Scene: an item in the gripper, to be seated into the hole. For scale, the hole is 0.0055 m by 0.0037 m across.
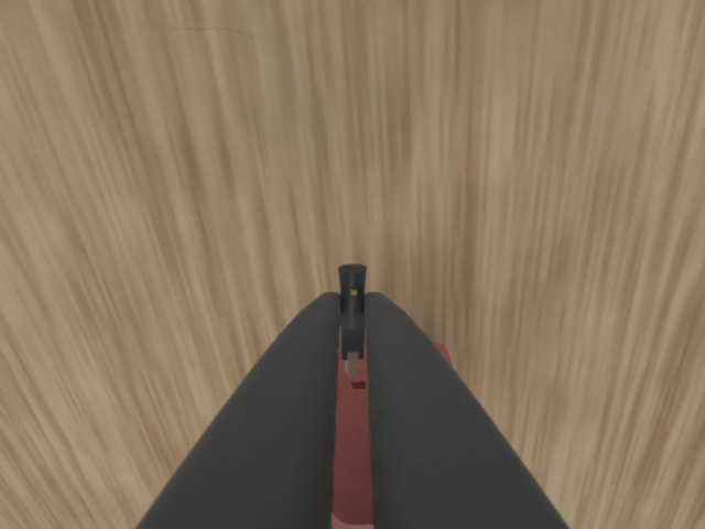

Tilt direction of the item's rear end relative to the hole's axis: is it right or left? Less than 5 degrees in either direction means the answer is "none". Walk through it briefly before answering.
Leading end at (352, 372)
30 mm back along its center line: (352, 292)
If it were straight, that would be at (347, 293)
The difference has a component of 5.1 px right
At about 3.38 px/mm, that's 5.1 / 3.38 = 1.5 mm
Its rear end leans asin(1.5 / 30) = 3° that way, so its leading end points left
Answer: none
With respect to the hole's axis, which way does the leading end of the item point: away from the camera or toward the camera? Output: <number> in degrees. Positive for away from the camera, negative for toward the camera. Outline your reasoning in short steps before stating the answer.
If it were straight, the item would be seen about 49° from end-on
It's seen about 51° from end-on
Its rear end leans 51 - 49 = 2° away from the camera, so its leading end points toward the camera
Answer: -2
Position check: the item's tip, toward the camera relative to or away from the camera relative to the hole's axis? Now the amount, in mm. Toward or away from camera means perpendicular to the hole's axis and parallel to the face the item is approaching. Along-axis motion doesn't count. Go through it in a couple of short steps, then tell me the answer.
Leading end at (352, 372), hole at (359, 385)
Gap along the axis ≈ 7.9 mm
Pushed straight in, it lands at (353, 390)
Its miss has a component of 5.3 px toward the camera
Scale that way ≈ 2.1 px/mm
Offset = 5.3 / 2.1 = 2.5 mm
Answer: 2.5 mm toward
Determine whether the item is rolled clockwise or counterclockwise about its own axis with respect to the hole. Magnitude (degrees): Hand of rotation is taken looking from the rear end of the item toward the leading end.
7 degrees counterclockwise
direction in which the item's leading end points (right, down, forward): [0.00, 0.90, 0.43]
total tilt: 3 degrees
